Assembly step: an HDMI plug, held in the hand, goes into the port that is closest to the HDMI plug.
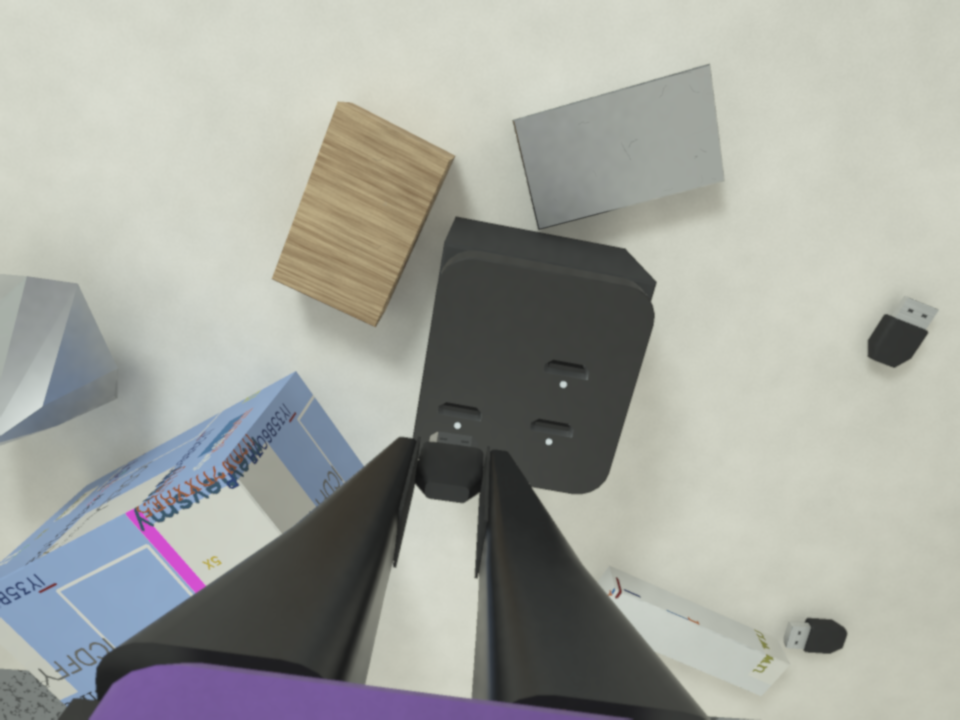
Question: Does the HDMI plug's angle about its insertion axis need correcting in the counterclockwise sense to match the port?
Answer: No.
